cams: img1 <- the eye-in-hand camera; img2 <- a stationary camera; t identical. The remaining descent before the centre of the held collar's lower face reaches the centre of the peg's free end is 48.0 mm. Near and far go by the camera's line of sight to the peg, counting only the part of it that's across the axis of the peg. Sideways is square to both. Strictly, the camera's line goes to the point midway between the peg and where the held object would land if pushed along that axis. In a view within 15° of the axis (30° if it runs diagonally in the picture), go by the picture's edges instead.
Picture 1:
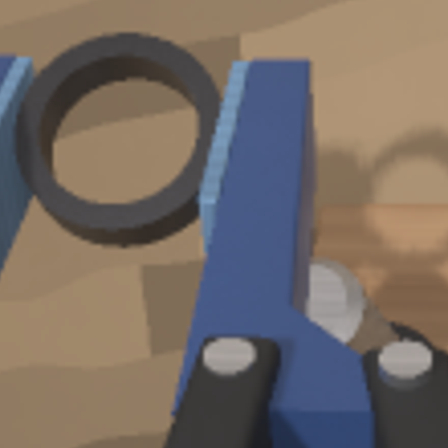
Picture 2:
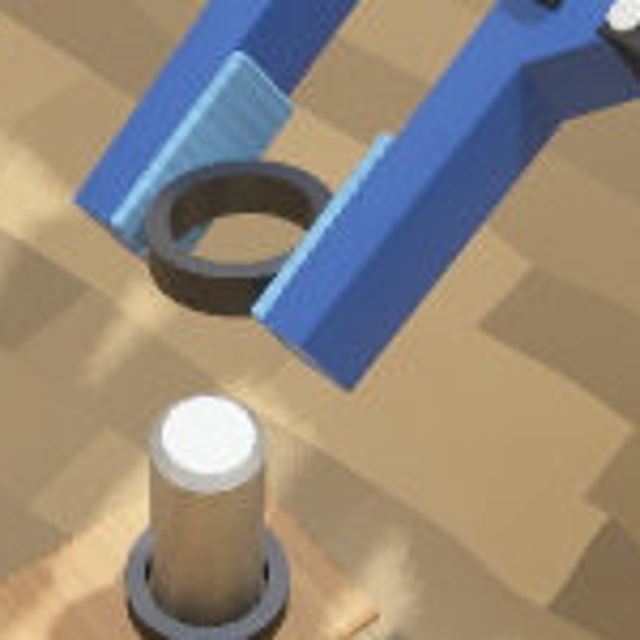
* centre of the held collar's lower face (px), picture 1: (128, 150)
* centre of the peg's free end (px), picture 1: (303, 304)
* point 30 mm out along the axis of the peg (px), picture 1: (231, 213)
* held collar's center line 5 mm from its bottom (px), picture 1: (120, 133)
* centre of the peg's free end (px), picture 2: (208, 435)
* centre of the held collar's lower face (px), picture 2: (244, 258)
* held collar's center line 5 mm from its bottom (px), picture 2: (242, 227)
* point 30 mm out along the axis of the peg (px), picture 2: (209, 310)
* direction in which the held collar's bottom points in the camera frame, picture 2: [0.04, 0.74, 0.67]
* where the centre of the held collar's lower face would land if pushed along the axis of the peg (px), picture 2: (239, 463)
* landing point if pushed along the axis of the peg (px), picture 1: (261, 306)
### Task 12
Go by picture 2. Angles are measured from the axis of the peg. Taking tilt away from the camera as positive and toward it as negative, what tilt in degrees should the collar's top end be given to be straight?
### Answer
-15°
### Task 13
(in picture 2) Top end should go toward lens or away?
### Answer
toward
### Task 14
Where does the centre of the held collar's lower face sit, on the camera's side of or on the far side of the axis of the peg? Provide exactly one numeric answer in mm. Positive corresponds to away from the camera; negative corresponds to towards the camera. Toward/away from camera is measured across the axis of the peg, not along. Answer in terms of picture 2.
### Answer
-4.8
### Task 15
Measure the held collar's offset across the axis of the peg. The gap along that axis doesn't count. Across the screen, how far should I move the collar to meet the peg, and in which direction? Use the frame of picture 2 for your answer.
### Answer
4.6 mm to the left
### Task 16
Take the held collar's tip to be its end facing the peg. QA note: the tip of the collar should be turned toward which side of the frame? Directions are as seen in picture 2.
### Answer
Left
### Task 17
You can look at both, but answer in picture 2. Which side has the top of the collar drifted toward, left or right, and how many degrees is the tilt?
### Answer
Left, 4°
